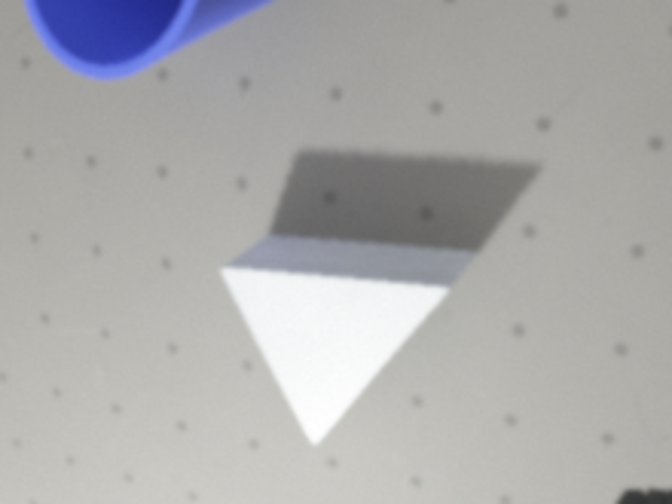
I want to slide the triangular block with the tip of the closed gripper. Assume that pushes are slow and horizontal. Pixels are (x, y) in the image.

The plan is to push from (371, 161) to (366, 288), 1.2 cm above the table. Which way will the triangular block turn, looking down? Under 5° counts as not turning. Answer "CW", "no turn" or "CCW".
CW
